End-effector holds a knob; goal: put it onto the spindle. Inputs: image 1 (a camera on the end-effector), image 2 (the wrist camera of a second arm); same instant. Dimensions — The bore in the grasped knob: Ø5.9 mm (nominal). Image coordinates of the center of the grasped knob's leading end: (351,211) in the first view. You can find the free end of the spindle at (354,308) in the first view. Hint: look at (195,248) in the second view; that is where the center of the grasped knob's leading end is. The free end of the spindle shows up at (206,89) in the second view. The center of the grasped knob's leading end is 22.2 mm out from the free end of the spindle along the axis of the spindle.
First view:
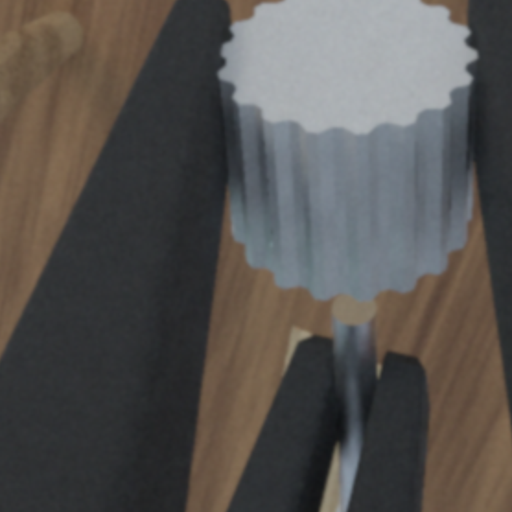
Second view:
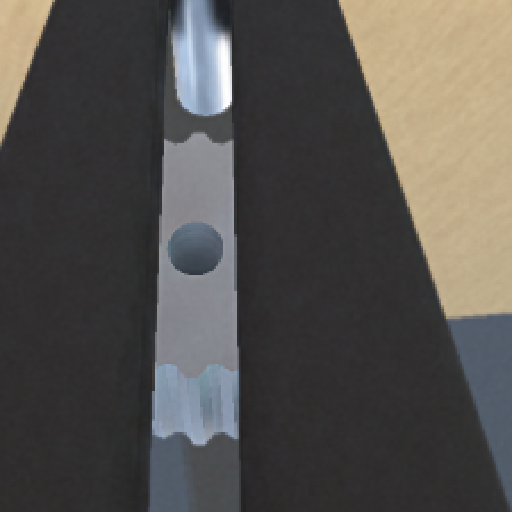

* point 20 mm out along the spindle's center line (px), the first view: (350,185)
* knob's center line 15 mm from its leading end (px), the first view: (348,103)
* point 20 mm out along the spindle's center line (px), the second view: (212,181)
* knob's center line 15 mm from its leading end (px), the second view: (200,302)
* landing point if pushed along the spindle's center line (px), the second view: (186,151)
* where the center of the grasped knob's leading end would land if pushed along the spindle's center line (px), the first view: (355,350)

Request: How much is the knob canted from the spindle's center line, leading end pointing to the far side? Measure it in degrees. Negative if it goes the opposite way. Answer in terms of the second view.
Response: 0.0

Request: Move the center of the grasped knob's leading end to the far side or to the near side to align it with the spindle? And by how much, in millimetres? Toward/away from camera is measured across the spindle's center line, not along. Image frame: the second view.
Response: 6.3 mm to the far side

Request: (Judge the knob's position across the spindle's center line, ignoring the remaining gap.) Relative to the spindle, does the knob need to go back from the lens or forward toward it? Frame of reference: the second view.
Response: Back from the lens, 6.3 mm.
